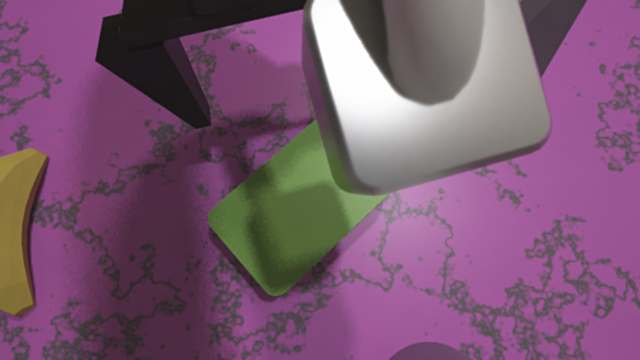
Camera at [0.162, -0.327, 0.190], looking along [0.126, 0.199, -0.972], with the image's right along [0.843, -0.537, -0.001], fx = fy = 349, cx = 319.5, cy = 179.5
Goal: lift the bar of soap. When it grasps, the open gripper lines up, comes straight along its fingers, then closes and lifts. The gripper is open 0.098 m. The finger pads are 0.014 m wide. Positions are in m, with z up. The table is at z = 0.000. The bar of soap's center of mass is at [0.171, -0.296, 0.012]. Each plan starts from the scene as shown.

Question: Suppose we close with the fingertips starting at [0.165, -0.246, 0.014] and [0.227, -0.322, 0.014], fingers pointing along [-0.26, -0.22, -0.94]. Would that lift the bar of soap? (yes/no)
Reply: yes

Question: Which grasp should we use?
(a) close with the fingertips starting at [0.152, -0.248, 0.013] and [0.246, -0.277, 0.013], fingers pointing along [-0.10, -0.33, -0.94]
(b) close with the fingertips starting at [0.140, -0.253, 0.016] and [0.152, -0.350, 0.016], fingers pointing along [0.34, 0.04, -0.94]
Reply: (b)

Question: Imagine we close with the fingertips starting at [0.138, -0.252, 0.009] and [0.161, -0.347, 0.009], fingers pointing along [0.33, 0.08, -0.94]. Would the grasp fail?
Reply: No.

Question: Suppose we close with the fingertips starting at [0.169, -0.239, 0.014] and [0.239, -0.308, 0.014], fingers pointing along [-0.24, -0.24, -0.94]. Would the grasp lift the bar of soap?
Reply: No.

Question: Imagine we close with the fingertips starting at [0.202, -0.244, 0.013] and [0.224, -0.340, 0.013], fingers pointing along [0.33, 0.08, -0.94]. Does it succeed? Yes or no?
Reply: Yes

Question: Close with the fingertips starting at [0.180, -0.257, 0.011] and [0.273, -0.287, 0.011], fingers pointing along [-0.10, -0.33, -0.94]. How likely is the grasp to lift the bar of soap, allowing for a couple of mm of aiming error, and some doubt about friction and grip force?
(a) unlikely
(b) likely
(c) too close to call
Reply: a

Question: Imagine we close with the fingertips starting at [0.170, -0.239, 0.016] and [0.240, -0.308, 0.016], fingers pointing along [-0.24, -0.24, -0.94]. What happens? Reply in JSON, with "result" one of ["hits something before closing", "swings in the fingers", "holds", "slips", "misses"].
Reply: {"result": "slips"}

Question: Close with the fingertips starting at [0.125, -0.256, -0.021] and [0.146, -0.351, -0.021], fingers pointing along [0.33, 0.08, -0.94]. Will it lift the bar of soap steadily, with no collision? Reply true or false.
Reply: false

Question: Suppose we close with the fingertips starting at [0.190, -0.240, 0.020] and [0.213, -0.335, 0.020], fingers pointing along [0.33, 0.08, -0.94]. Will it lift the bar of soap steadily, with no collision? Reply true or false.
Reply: true

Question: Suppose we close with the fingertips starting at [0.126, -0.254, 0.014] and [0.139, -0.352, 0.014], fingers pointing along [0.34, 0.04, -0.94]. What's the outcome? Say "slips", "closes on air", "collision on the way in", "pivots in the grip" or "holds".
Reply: holds
